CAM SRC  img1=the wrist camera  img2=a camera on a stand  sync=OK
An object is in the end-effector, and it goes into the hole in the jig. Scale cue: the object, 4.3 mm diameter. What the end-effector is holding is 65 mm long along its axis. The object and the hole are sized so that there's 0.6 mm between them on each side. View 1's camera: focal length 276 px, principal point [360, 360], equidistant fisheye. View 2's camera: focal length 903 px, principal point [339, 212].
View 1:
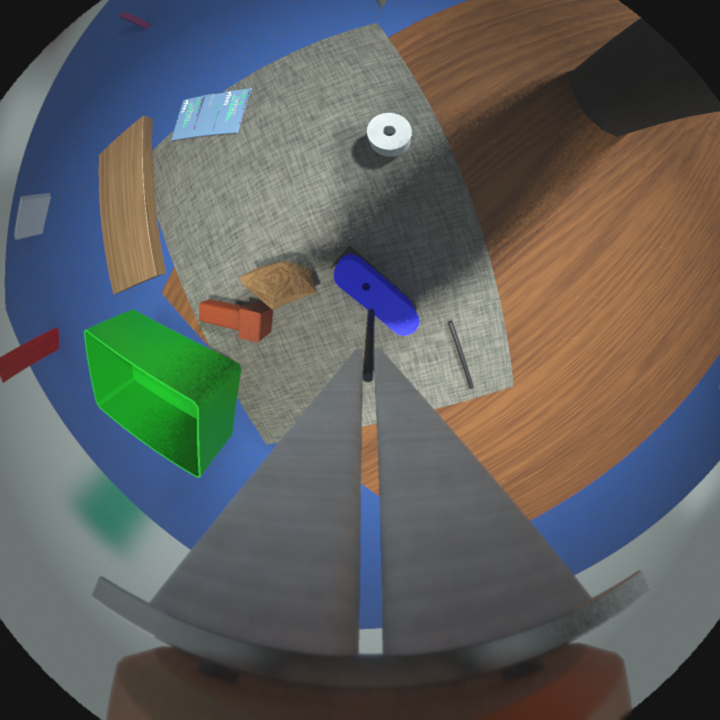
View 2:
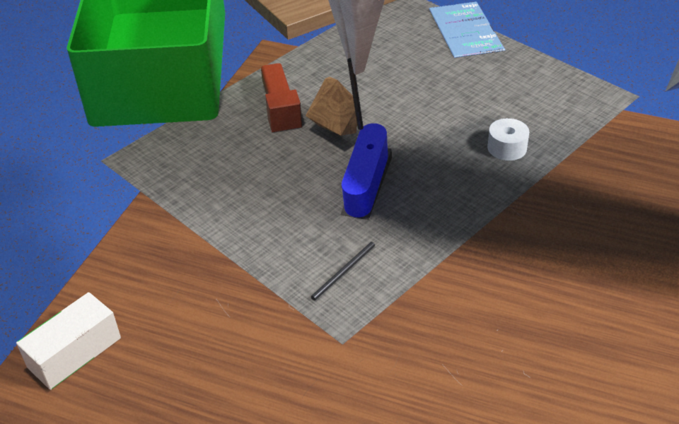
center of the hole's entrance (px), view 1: [366, 286]
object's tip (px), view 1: [371, 311]
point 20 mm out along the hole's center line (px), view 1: [366, 295]
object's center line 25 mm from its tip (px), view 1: [370, 330]
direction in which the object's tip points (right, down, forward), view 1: [0.05, -0.53, 0.85]
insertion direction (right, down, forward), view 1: [0.02, -0.50, 0.87]
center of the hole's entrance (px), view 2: [370, 146]
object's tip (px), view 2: [360, 127]
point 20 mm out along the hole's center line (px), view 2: [369, 128]
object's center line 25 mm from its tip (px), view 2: [356, 102]
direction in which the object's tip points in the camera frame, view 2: [0.12, 0.62, 0.77]
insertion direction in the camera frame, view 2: [0.07, 0.61, 0.79]
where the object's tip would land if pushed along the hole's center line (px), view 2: [362, 152]
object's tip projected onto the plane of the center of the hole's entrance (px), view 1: [370, 298]

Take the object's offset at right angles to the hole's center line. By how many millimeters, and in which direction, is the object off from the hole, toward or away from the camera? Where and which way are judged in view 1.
7.9 mm away from the camera

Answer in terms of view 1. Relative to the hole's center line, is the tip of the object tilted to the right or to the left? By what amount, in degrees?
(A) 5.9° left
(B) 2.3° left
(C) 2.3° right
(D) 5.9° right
C

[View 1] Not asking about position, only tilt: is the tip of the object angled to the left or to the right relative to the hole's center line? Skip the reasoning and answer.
right

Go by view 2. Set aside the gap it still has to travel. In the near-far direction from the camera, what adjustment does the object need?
Move it farther from the camera.

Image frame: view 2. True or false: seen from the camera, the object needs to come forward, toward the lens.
False

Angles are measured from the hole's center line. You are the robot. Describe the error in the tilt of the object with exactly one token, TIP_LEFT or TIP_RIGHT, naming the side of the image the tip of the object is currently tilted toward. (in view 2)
TIP_RIGHT

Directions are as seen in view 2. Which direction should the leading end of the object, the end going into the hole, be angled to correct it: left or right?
left
